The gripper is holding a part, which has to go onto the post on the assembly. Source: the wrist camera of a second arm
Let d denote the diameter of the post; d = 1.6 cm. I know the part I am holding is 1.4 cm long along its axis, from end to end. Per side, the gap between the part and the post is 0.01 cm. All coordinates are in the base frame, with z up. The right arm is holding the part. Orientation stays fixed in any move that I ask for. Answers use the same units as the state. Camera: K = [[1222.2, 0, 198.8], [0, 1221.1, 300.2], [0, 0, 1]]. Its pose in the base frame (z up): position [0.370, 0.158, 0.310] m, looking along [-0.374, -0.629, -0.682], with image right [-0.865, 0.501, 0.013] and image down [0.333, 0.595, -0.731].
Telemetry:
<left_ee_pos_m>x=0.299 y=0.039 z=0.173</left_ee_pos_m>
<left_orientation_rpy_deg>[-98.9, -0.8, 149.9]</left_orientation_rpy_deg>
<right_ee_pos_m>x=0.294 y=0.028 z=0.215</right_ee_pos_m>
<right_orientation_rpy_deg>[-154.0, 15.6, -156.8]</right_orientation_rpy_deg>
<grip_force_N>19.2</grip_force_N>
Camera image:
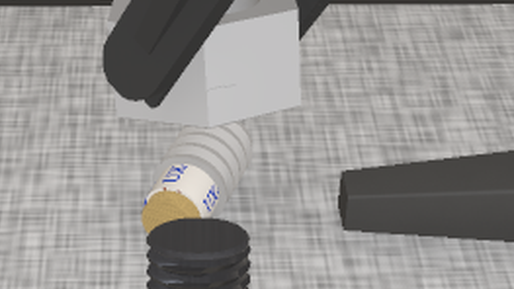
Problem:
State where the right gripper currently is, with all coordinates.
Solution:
x=0.294 y=0.028 z=0.215

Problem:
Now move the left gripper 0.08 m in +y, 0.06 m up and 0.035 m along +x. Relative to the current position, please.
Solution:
x=0.035 y=0.080 z=0.060

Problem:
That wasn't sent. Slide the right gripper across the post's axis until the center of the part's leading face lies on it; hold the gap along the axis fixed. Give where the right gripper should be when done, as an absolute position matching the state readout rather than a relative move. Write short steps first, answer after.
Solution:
Now at x=0.294 y=0.028 z=0.215
Move by x=0.002 y=0.001 z=0.001
x: 0.294 + 0.002 = 0.296
y: 0.028 + 0.001 = 0.029
z: 0.215 + 0.001 = 0.216
=> x=0.296 y=0.029 z=0.216

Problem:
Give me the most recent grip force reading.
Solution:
19.2 N
